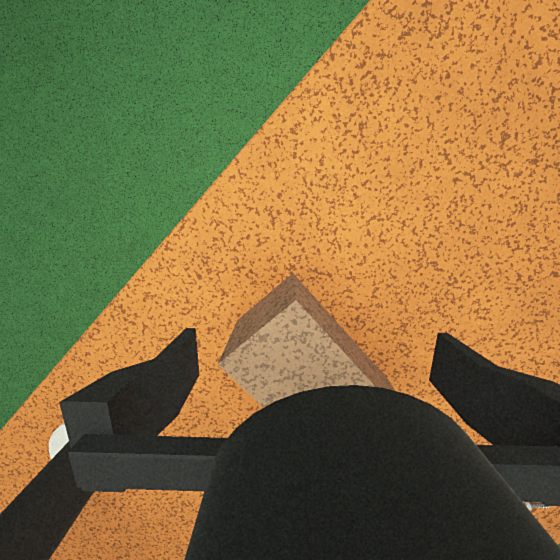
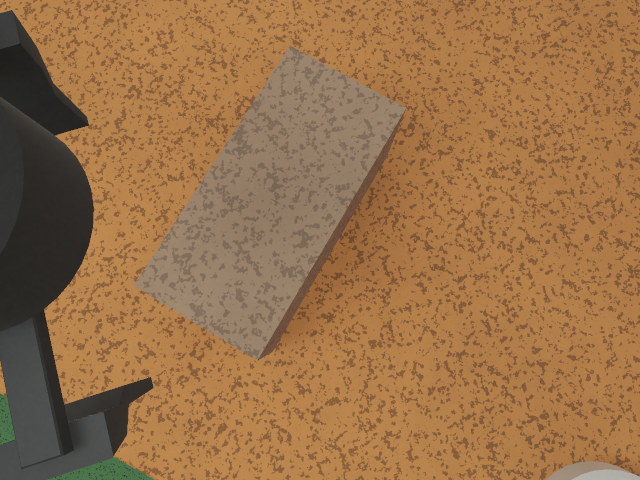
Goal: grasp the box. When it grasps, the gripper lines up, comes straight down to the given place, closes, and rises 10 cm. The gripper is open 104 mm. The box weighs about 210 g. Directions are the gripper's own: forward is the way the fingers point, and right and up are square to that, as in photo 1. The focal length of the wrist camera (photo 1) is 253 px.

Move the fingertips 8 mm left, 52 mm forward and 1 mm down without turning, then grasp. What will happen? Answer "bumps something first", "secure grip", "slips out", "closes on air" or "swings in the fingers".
closes on air
